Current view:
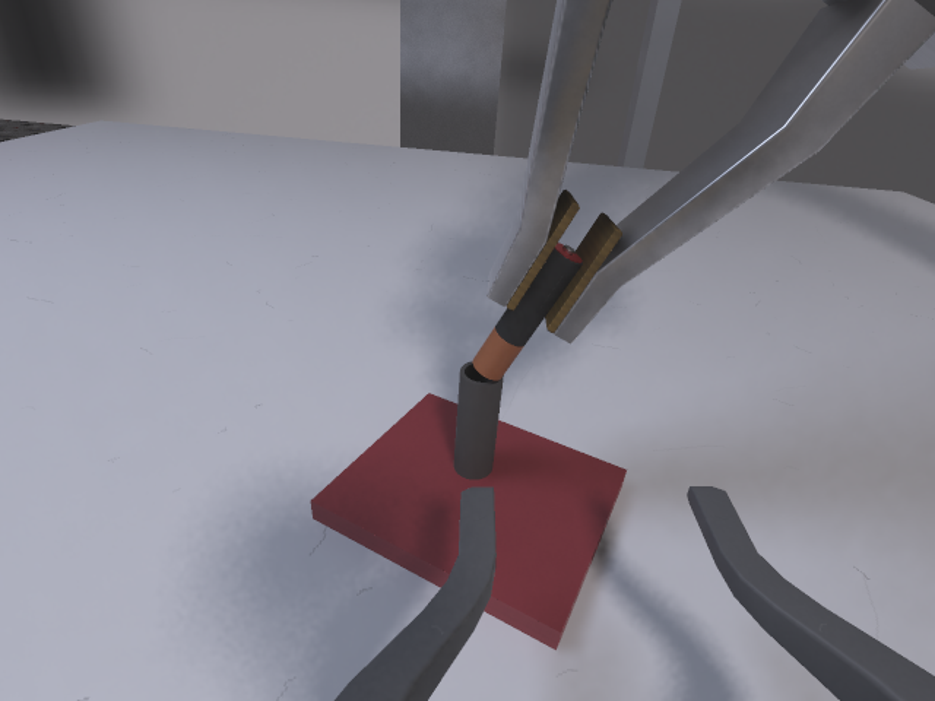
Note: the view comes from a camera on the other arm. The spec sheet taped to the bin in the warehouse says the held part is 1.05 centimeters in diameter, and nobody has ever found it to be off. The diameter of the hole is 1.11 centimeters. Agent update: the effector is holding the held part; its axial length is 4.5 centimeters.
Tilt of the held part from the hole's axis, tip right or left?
left
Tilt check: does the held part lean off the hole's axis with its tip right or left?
left
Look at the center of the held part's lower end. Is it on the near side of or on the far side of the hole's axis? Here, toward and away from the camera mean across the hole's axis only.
near side
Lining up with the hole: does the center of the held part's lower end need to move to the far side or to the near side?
far side
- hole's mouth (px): (481, 372)
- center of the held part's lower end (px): (486, 369)
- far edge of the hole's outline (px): (482, 363)
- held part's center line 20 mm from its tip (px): (520, 320)
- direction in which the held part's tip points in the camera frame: [-0.49, 0.74, 0.46]
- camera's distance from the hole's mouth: 16.6 cm
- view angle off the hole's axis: 56 deg
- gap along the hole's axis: 4 mm
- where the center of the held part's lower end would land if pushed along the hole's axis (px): (485, 379)
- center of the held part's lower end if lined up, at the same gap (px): (482, 362)
